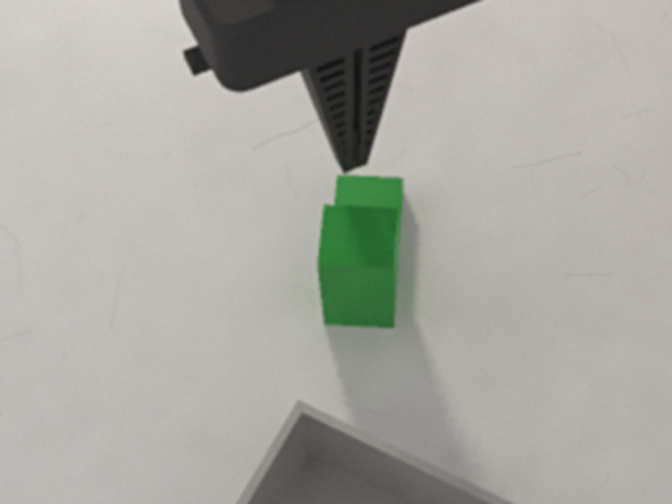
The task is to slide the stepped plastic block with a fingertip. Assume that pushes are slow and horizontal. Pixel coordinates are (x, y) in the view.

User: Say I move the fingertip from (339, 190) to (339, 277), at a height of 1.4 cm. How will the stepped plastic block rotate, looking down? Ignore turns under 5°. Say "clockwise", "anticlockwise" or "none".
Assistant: anticlockwise

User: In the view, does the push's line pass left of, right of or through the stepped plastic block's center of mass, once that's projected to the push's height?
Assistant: Left of it

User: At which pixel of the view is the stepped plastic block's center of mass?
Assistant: (361, 257)

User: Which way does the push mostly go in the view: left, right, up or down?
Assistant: down
